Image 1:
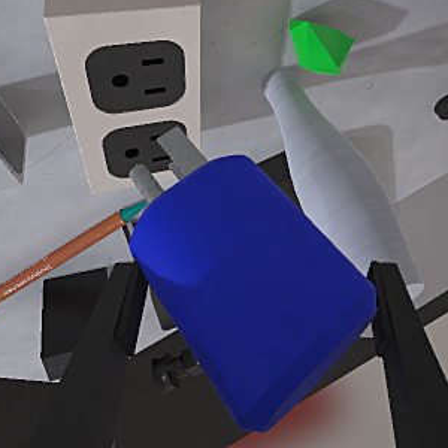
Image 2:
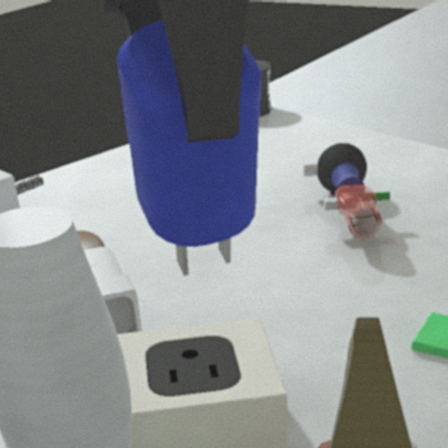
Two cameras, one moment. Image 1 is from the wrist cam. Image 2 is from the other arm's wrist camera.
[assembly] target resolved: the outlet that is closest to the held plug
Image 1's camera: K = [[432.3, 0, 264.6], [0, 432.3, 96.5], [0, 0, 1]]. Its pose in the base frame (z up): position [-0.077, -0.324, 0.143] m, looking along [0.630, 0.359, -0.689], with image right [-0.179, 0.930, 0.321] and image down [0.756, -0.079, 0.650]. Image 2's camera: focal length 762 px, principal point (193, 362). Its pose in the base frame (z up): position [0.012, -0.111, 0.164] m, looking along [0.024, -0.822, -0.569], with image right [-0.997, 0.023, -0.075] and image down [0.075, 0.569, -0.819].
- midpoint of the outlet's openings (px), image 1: (138, 78)
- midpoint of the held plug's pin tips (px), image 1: (156, 157)
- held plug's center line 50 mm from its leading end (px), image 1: (277, 312)
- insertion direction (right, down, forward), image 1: [-0.32, -0.65, 0.69]
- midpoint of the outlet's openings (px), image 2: (191, 364)
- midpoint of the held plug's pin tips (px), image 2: (197, 250)
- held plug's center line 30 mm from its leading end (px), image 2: (193, 170)
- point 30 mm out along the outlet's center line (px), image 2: (184, 281)
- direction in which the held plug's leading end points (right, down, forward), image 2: [0.04, 0.56, 0.82]
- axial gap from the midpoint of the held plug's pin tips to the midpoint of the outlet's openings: 39.9 mm
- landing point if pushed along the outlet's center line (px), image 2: (206, 362)
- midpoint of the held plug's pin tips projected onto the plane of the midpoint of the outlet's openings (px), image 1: (138, 67)
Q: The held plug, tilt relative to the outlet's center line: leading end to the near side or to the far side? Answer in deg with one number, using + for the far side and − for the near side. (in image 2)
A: 21
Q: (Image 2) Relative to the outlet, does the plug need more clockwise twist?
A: Yes.
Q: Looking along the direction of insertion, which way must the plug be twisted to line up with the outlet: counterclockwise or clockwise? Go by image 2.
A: clockwise
